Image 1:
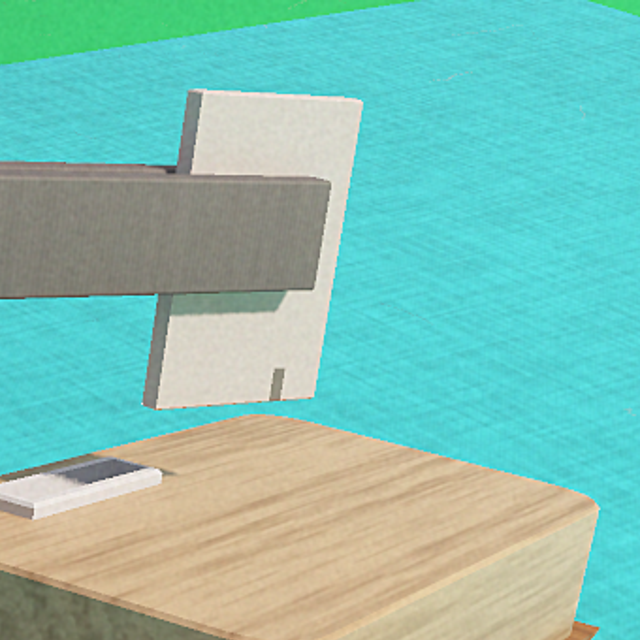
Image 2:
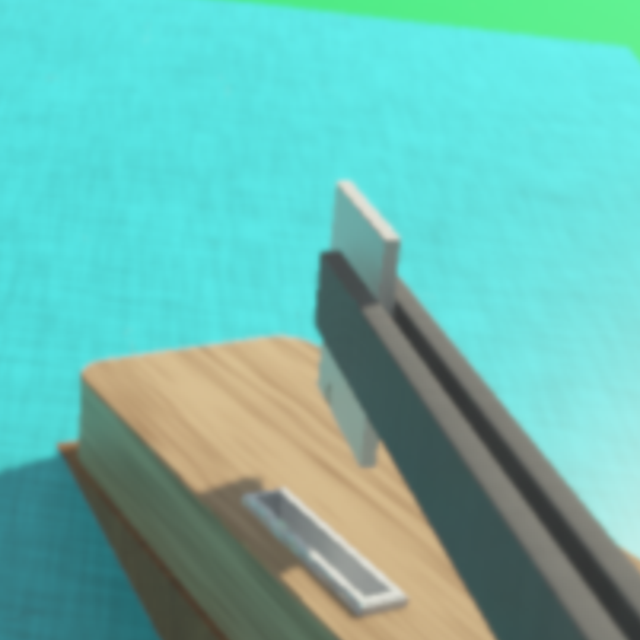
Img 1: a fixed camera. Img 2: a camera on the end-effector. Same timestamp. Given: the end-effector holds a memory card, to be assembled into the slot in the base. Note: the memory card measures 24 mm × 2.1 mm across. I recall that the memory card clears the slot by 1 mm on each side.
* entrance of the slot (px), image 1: (73, 478)
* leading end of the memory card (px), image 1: (229, 402)
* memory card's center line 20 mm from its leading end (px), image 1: (259, 212)
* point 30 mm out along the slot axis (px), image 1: (122, 189)
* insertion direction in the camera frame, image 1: [-0.16, 0.95, 0.26]
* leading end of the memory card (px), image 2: (344, 425)
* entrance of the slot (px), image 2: (320, 540)
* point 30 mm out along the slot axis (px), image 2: (338, 327)
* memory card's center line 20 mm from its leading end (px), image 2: (357, 292)
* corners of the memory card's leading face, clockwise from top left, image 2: (316, 386), (330, 386), (375, 469), (359, 469)
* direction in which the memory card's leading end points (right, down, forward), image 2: [0.00, 0.94, 0.33]
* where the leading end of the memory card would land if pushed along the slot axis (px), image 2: (339, 485)
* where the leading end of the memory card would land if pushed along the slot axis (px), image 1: (213, 489)
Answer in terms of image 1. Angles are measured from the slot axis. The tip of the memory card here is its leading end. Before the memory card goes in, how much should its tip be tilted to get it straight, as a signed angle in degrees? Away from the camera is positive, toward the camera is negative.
-2°
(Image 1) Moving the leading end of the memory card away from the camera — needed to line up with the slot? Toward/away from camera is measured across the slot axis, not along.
no
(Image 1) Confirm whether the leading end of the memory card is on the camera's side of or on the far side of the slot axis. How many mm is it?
far side, 6.4 mm
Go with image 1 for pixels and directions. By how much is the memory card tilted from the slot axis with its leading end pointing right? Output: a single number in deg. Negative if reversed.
1
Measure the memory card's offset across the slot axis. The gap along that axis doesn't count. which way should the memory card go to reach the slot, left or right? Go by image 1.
left
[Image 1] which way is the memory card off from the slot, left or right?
right
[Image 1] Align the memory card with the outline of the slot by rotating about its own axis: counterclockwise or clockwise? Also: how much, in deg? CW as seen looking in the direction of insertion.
counterclockwise, 19°
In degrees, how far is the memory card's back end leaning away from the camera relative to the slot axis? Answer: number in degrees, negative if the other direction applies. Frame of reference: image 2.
-2
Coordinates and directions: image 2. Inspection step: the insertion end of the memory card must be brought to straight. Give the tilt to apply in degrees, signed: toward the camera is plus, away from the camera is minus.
2°
